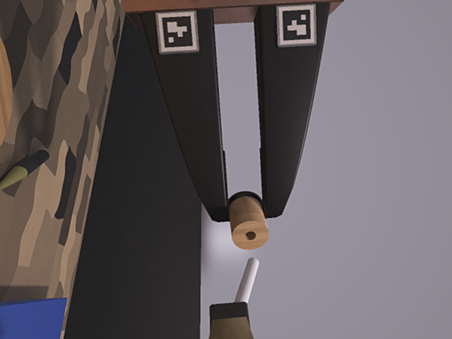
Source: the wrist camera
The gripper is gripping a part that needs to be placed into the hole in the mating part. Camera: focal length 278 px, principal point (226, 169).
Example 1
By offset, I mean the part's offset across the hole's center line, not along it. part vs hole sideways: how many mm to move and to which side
0.8 mm, right
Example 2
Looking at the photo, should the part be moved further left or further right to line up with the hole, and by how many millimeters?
Further right, 0.8 mm
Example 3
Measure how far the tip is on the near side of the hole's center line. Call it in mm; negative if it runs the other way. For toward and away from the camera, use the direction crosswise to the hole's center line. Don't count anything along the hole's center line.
2.0
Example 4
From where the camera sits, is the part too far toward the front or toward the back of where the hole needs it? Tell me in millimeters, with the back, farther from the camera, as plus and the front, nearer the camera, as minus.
-2.0 mm
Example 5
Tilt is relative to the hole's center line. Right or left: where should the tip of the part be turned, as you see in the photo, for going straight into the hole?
left
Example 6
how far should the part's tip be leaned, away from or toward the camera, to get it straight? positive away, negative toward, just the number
-5°
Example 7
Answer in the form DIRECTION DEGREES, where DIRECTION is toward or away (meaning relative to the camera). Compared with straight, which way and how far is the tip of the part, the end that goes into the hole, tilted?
away 5
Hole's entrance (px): (250, 235)
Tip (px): (253, 260)
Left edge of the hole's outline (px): (244, 237)
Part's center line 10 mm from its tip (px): (247, 279)
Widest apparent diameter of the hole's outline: 11 px
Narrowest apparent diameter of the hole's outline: 9 px
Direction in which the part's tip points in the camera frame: [0.31, -0.44, 0.84]
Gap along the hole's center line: 17.0 mm
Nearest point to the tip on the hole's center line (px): (256, 263)
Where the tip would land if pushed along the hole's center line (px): (248, 233)
